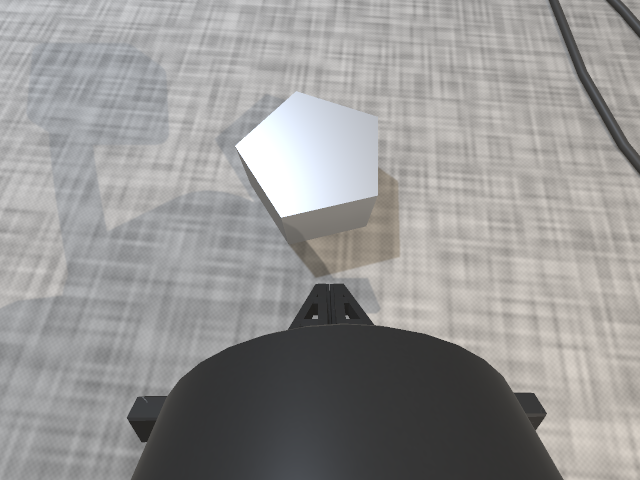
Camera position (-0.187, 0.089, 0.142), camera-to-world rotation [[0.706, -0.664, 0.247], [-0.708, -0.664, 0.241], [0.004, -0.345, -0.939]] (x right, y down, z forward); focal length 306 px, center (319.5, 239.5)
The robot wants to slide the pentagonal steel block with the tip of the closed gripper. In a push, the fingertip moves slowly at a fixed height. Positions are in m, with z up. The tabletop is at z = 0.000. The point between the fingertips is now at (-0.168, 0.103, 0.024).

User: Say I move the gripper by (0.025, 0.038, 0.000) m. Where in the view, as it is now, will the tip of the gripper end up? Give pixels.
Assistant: (306, 187)

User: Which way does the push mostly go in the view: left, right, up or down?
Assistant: up

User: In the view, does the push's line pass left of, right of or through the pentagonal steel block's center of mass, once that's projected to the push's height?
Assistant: Left of it

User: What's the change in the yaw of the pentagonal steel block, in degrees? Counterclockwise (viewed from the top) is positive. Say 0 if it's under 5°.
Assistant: -13
